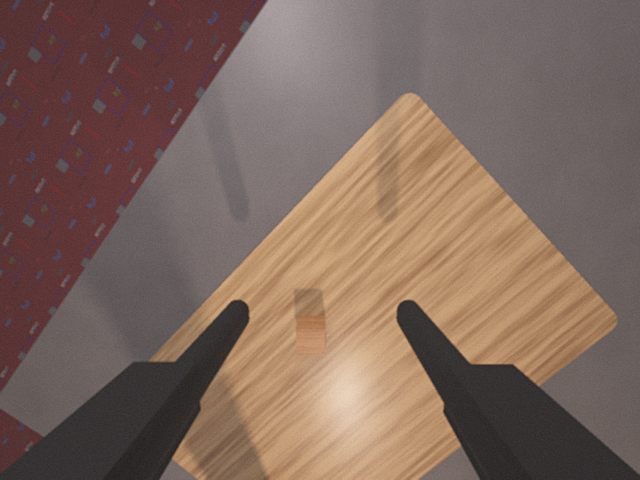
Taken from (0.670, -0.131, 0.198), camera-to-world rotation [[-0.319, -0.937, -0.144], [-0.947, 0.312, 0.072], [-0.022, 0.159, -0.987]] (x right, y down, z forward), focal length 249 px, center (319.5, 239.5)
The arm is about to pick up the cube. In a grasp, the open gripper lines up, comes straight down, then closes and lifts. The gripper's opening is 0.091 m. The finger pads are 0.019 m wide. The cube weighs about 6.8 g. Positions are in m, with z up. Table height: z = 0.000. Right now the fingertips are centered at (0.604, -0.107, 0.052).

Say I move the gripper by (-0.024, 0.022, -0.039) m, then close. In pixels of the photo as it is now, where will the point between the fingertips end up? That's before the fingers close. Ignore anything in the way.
(306, 325)

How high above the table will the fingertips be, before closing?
0.013 m

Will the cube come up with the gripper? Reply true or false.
true
